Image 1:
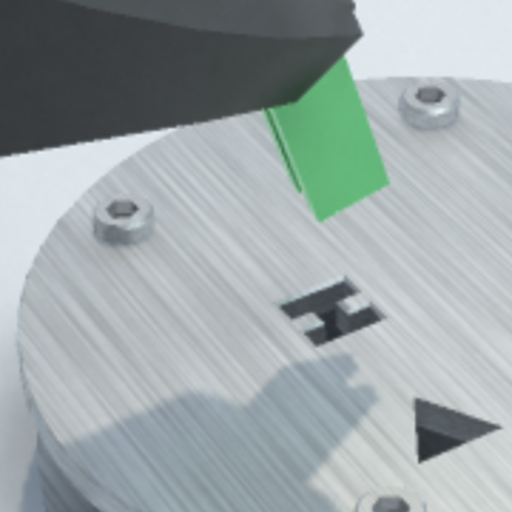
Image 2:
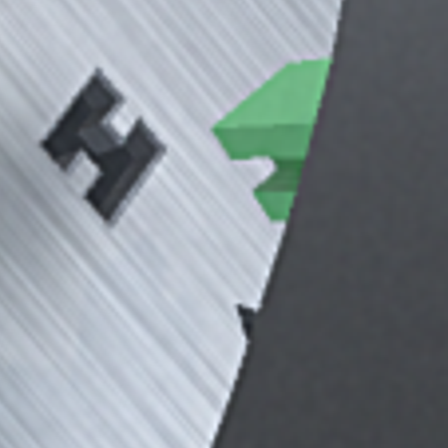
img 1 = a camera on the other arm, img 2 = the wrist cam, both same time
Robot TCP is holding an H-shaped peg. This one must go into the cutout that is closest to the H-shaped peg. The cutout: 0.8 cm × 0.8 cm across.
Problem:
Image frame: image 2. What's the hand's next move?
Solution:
Swing the H-shaped peg's rear end 6.0° toward the top of the picture and 15.9° away from the viewer, pivoting on its leading end. Roll it 8.4° anticlockwise, as seen from its rear end. Move the H-shaped peg 3 mm toward the top of the picture and 1 mm toward the viewer. Then push it straight in.

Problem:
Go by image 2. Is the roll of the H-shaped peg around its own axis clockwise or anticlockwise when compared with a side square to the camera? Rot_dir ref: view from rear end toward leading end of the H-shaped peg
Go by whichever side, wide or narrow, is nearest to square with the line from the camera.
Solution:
anticlockwise
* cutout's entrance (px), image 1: (330, 310)
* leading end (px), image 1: (339, 183)
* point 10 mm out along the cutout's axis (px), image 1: (328, 230)
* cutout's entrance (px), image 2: (104, 147)
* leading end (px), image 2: (278, 141)
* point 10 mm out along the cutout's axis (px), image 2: (184, 121)
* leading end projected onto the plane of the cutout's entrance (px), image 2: (127, 186)
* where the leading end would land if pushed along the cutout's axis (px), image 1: (341, 329)
